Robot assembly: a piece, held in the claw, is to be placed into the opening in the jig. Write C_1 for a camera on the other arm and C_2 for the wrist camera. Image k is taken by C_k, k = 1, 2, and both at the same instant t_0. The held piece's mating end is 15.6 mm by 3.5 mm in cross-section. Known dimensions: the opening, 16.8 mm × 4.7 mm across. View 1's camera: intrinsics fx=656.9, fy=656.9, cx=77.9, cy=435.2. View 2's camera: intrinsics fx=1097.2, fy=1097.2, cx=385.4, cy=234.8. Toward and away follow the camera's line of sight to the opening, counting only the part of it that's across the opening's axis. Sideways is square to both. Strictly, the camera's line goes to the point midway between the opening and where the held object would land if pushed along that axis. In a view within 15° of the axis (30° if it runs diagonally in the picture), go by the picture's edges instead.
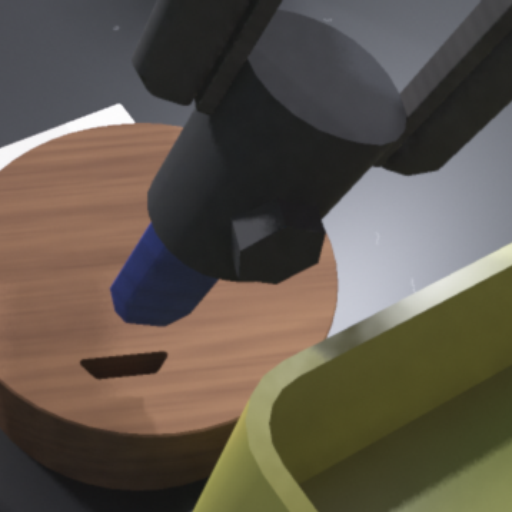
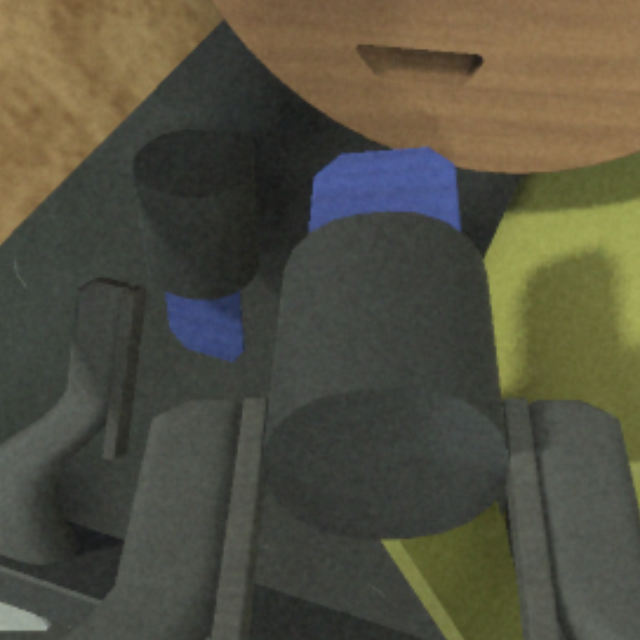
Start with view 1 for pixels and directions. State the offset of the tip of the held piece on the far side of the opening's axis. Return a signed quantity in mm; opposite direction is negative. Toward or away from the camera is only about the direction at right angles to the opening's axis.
-1.5
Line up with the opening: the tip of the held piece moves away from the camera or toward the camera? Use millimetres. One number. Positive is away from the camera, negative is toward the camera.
1.5
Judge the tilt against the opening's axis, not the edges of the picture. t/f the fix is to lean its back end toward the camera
true
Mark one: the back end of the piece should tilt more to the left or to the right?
left
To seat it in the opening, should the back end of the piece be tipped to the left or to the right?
left
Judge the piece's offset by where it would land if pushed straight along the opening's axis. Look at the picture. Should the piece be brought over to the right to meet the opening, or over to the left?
left
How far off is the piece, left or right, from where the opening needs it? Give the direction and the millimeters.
2.3 mm right
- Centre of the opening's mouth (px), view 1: (125, 365)
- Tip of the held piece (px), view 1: (144, 319)
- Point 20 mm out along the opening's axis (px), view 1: (132, 302)
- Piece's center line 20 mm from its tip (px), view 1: (206, 236)
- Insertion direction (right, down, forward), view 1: [0.01, 0.41, 0.91]
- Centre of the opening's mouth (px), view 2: (419, 66)
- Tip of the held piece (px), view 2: (385, 159)
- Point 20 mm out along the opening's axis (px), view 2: (362, 152)
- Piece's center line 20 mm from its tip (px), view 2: (385, 272)
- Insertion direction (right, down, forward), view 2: [0.34, -0.59, 0.73]
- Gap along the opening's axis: 17.9 mm
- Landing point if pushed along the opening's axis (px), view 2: (434, 81)
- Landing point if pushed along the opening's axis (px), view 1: (136, 374)
